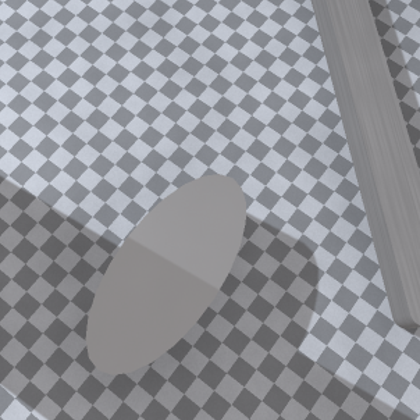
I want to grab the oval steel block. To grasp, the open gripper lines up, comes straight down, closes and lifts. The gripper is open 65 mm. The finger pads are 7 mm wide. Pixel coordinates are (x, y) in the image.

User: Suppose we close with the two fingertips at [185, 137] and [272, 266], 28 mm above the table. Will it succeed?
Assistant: No
